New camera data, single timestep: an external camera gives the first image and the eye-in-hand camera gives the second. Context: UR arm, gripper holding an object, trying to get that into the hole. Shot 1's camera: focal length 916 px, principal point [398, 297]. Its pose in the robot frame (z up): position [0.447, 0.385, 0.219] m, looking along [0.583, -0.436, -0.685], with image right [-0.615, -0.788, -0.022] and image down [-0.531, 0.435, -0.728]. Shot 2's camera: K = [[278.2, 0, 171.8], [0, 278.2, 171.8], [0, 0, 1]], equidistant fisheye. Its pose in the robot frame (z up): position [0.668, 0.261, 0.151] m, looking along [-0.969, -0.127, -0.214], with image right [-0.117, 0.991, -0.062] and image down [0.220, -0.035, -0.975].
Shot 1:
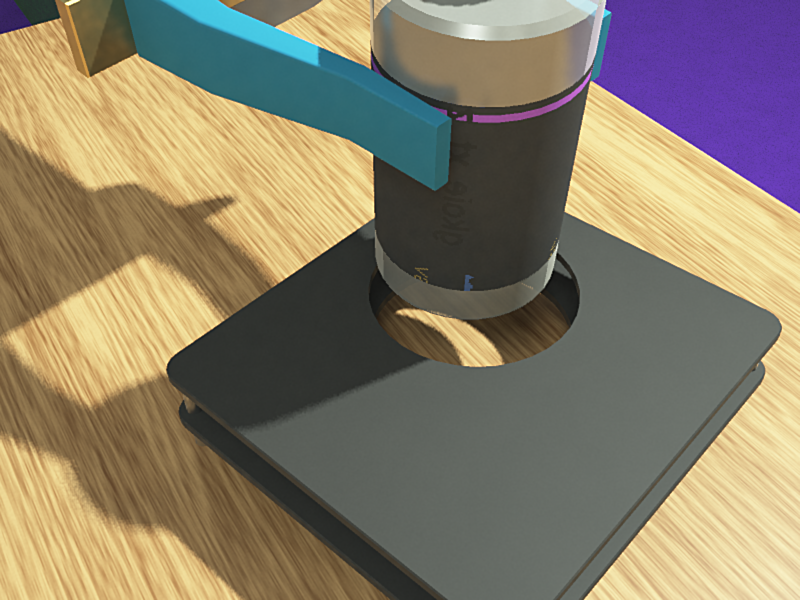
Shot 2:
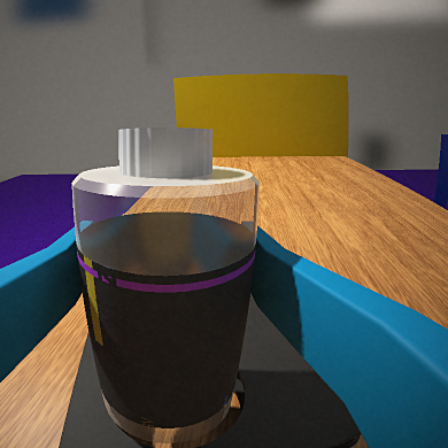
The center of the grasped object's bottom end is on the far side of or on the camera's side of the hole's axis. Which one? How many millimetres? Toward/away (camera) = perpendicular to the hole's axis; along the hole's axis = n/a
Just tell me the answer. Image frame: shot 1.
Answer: Far side, 6.6 mm
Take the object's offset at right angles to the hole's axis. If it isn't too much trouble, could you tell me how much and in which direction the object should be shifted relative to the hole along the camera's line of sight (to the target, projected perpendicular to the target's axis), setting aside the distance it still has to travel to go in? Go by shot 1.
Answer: 6.6 mm toward the camera
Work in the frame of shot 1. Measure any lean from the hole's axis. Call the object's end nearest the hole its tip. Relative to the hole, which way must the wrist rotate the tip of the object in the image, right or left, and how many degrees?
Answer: Right, 2 degrees
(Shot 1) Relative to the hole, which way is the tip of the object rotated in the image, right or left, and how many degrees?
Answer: Left, 2 degrees
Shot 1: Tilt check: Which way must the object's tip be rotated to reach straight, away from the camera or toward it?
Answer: The tip must be rotated 6° toward the camera.
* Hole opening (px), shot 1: [473, 288]
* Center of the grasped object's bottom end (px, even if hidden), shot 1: [464, 254]
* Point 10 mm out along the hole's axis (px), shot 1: [474, 263]
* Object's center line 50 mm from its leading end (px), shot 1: [475, 121]
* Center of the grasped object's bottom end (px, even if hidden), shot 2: [167, 394]
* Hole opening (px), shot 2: [175, 391]
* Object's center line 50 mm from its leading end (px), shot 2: [166, 304]
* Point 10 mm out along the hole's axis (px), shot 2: [174, 379]
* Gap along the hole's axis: 7.6 mm
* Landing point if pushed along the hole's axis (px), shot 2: [169, 403]
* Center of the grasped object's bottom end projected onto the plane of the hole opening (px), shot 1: [463, 273]
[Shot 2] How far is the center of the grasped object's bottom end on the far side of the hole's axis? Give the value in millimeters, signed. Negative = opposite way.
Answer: -6.4
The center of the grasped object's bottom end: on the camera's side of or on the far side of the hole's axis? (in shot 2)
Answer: Camera's side
